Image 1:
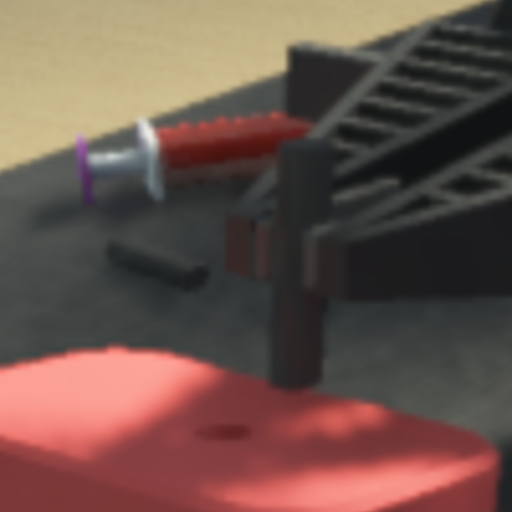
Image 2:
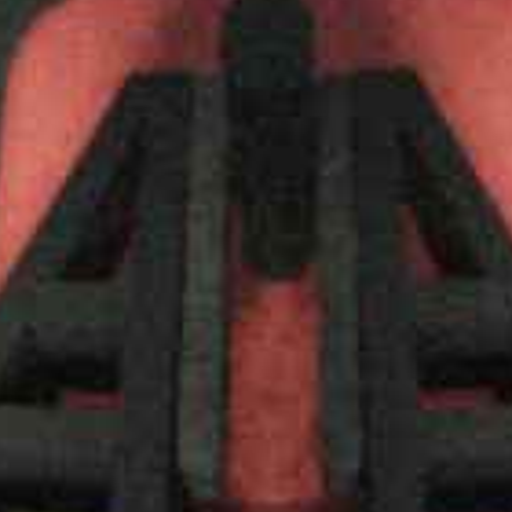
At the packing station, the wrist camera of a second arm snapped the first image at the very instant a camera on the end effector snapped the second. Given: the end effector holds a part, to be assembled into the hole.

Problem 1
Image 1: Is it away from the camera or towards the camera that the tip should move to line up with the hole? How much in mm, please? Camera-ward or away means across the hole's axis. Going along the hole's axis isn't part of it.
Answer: Towards, 1 mm
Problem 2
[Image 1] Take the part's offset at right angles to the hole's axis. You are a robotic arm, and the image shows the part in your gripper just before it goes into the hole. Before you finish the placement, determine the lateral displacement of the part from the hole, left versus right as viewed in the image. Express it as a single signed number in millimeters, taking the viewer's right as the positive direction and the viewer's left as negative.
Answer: +8 mm
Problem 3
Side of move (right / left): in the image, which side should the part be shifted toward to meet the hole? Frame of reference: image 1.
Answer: Left
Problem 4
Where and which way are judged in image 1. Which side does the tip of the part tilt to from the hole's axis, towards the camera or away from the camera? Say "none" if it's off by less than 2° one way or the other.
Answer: Away
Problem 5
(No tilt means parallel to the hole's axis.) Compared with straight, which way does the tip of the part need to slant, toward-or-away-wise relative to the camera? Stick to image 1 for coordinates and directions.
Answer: Toward the camera
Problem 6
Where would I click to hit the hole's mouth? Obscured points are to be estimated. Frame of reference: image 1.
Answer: [226, 432]
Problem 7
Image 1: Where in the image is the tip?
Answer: [294, 383]
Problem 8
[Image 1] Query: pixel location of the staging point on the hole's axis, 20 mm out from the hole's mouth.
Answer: [232, 257]
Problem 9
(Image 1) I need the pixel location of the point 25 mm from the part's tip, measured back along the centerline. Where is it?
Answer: [306, 162]
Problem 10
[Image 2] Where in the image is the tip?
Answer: [279, 240]
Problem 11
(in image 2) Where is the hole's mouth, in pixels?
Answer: [343, 195]
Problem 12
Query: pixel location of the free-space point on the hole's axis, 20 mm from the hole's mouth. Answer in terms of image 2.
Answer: [360, 71]
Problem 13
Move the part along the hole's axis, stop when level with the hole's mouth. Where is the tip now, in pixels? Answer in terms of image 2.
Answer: [278, 267]
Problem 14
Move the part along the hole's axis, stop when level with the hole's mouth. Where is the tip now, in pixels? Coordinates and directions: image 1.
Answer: [292, 431]
